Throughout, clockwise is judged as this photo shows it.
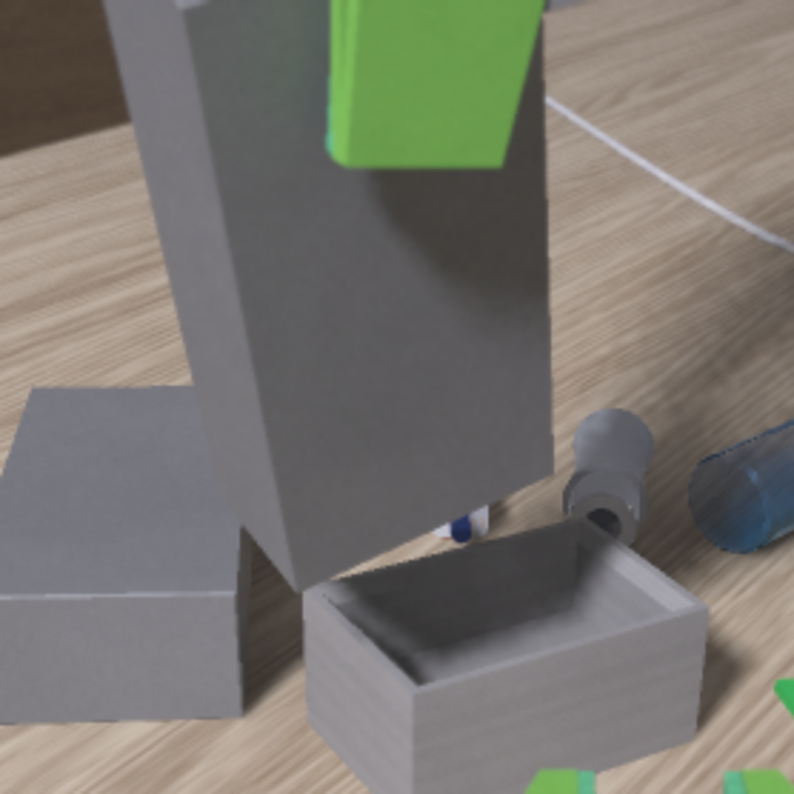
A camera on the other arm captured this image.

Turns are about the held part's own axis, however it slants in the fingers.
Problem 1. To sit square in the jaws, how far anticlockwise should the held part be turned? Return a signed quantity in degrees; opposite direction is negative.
-5
